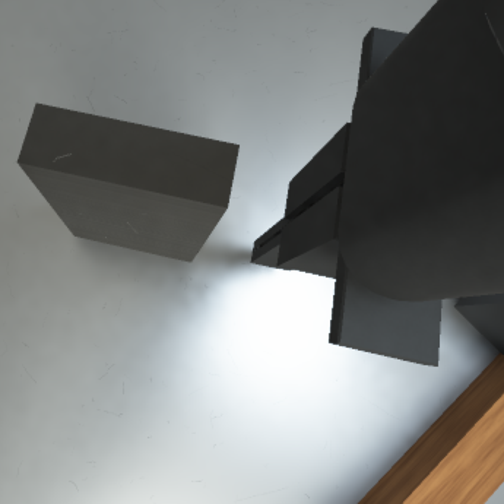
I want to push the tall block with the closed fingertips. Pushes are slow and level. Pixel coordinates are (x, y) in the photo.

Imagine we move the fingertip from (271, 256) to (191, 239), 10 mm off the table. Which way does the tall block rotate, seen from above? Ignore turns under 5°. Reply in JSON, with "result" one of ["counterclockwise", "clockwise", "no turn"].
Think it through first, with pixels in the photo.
In the photo, it goes mostly left.
The center of mass is at (133, 203). Projected to the push's height, it's at (136, 227).
The push's line passes through the center of mass.
Pushing left, through the center of mass, slides it with almost no turn.
Answer: {"result": "no turn"}
